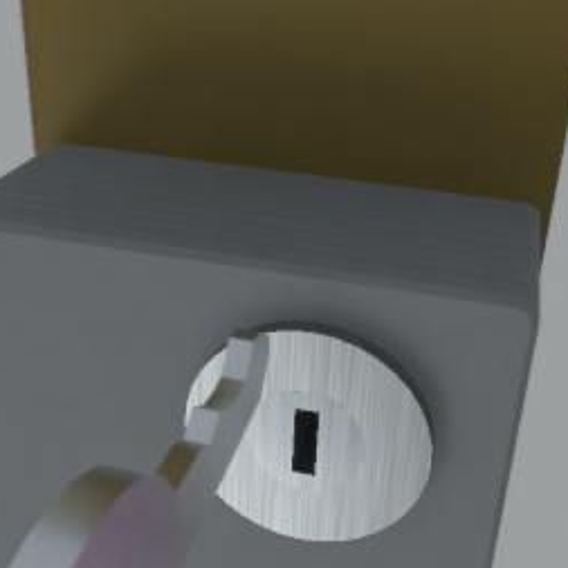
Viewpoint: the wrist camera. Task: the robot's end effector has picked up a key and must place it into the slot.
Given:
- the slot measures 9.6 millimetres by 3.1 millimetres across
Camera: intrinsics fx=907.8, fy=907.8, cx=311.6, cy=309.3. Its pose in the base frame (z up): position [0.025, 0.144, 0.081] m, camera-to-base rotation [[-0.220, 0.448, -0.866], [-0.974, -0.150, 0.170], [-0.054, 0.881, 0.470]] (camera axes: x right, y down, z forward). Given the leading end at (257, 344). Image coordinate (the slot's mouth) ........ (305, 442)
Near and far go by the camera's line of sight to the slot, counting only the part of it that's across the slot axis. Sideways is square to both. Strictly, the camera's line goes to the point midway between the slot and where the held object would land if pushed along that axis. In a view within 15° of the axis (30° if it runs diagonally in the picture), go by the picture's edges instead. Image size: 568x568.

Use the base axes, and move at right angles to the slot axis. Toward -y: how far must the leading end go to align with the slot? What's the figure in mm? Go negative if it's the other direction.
2.5
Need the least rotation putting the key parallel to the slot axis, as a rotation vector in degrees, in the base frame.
[0, 6, -1]
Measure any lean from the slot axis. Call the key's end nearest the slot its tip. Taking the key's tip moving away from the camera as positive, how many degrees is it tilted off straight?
-6.0°
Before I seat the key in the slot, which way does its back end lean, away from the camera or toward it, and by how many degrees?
Away from the camera, by 6.0 degrees.
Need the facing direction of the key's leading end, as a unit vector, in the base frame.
[-0.99, -0.02, -0.10]
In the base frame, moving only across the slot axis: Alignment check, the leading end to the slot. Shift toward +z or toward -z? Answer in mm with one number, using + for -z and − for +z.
-21.7
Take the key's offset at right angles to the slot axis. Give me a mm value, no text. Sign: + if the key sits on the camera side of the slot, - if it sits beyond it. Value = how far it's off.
19.8
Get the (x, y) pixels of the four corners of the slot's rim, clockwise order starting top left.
(295, 408), (319, 412), (315, 475), (291, 471)
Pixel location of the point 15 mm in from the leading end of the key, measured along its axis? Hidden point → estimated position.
(207, 443)
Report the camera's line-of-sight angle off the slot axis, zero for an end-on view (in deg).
37.7
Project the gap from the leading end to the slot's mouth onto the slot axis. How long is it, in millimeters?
14.6 mm
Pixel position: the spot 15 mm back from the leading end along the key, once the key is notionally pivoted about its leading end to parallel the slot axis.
(209, 429)
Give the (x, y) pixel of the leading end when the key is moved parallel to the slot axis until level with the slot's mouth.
(293, 282)
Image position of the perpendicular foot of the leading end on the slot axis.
(275, 518)
